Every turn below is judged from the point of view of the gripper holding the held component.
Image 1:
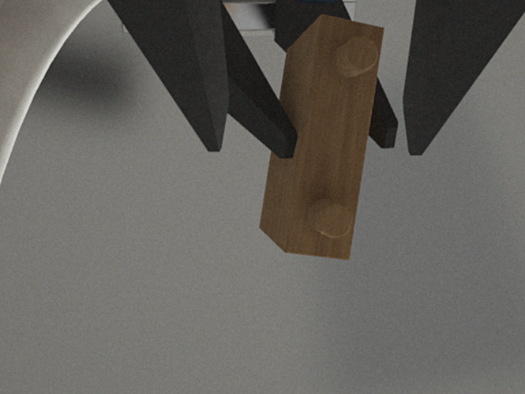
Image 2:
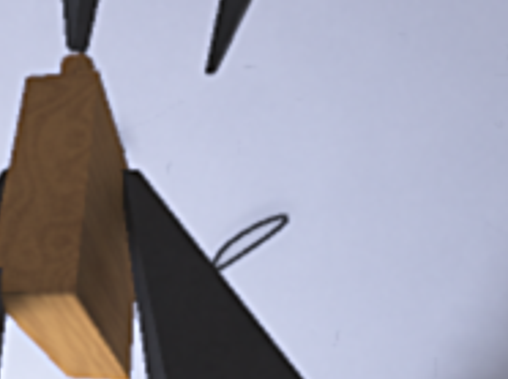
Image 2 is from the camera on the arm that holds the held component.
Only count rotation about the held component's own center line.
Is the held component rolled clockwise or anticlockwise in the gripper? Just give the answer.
anticlockwise
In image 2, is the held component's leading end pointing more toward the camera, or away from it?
away
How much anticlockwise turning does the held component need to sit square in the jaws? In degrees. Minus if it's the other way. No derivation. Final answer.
-14
